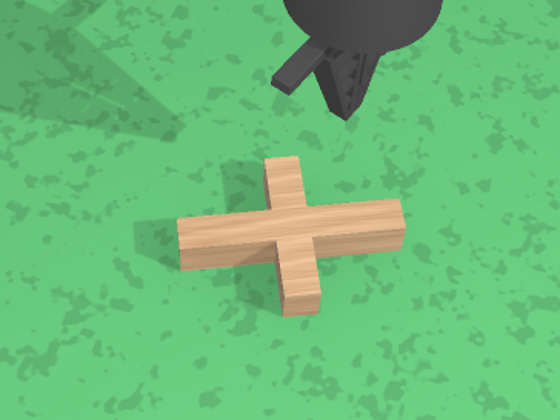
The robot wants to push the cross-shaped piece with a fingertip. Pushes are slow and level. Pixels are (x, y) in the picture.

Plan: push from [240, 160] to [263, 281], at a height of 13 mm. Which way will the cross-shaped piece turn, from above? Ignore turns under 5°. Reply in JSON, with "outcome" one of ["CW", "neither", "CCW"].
{"outcome": "CCW"}
